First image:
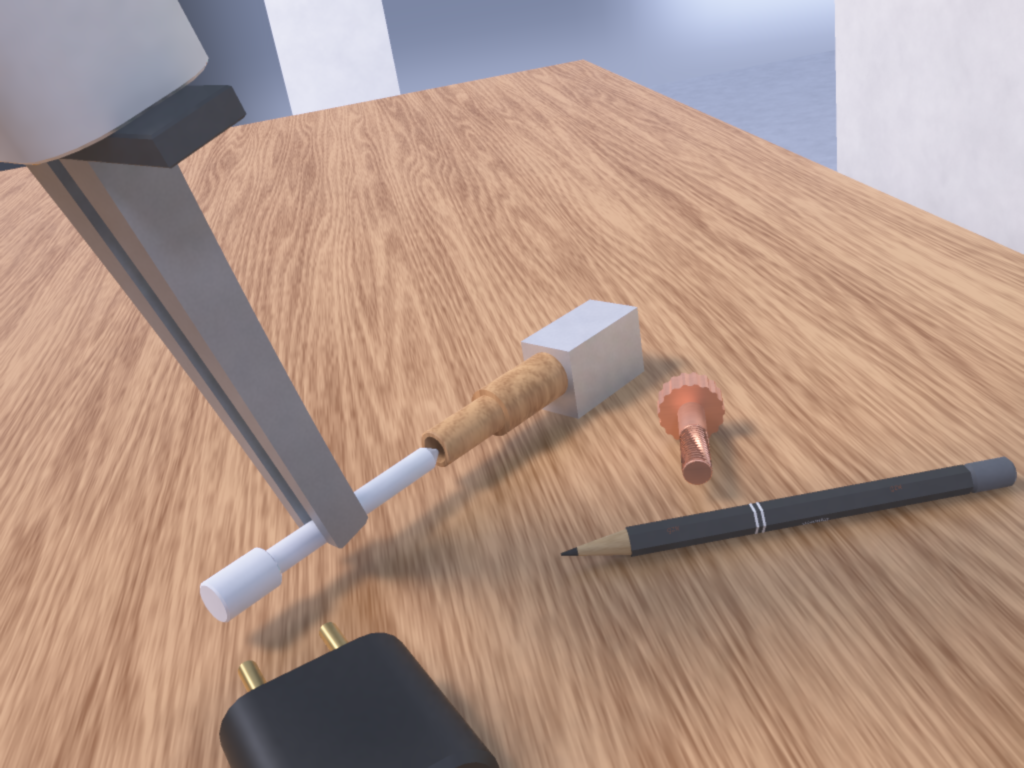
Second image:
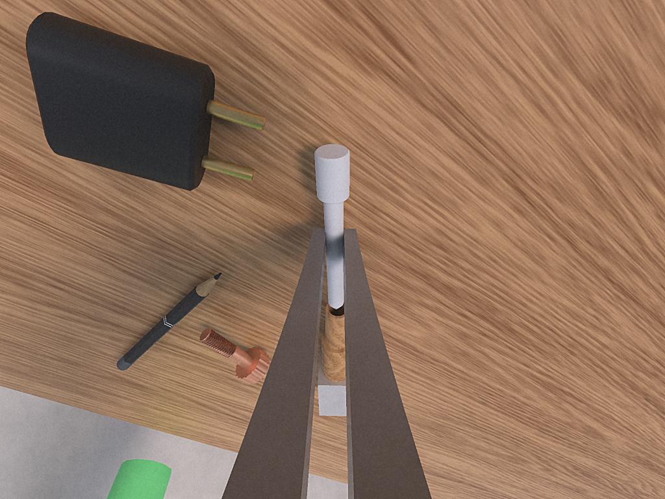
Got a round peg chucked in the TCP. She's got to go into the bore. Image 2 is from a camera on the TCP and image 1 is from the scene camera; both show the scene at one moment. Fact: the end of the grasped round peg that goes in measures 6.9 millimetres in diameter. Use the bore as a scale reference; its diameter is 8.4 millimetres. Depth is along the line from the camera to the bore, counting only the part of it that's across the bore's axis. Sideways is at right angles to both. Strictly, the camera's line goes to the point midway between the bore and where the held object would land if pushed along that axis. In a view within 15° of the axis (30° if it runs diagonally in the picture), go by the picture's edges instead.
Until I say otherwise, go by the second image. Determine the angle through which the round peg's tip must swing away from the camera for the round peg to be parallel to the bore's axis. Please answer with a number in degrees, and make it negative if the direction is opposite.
0

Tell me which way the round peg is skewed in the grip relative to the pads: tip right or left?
right

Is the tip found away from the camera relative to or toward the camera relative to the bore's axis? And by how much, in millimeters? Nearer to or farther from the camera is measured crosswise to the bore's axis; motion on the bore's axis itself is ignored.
0.4 mm away

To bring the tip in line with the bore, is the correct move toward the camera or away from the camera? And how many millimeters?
0.4 mm toward

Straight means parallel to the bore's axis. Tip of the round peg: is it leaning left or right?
Right.

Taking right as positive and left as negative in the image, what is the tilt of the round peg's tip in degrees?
2°
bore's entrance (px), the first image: (434, 449)
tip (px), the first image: (436, 451)
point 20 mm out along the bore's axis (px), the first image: (383, 483)
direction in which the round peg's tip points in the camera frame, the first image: [0.63, -0.42, 0.65]
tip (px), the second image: (336, 307)
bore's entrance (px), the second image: (337, 308)
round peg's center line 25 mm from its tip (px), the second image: (335, 268)
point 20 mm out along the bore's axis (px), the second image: (338, 278)
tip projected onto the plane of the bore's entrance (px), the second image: (336, 308)
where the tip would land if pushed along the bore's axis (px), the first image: (436, 451)
